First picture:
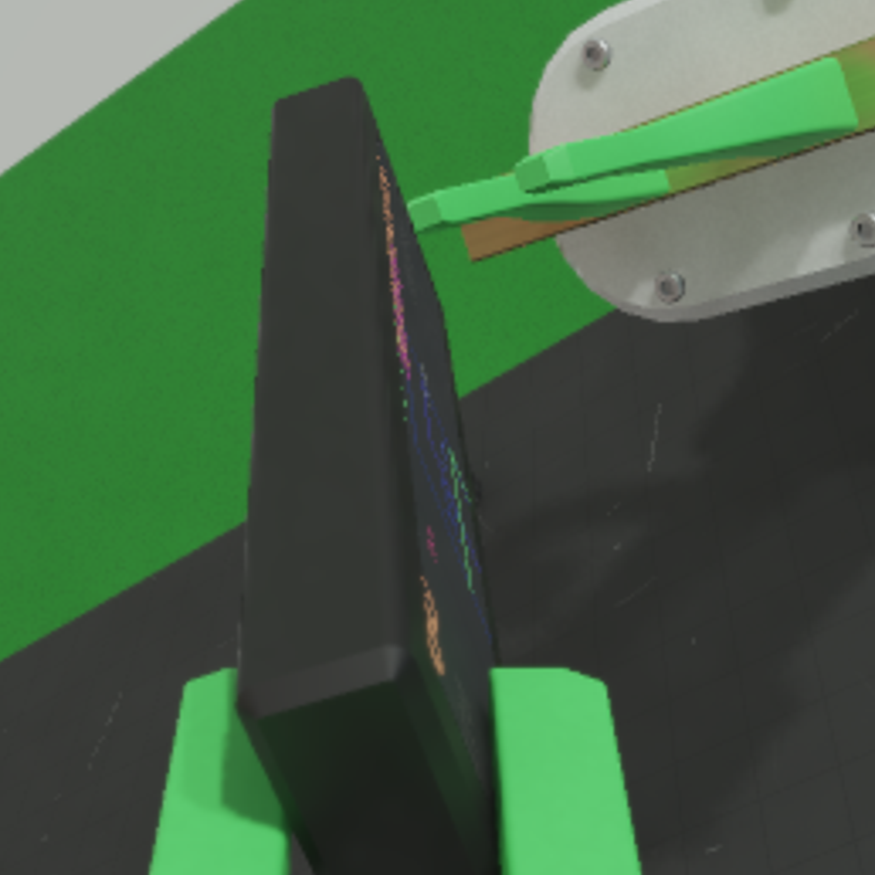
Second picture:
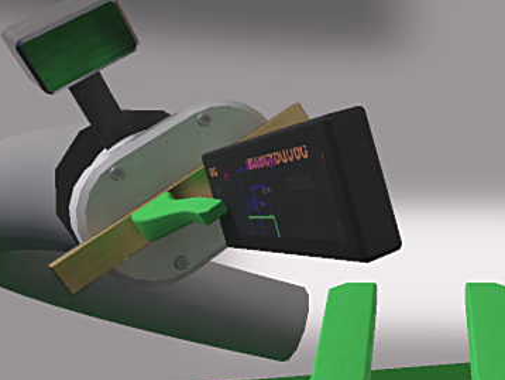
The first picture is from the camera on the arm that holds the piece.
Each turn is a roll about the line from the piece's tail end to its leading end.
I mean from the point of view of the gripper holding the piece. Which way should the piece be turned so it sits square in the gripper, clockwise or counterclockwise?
clockwise
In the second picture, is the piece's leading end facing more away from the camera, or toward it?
toward
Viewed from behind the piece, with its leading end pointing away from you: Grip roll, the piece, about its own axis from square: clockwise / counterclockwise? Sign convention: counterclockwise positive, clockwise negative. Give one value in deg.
18
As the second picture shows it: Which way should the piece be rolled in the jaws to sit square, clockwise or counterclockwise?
counterclockwise
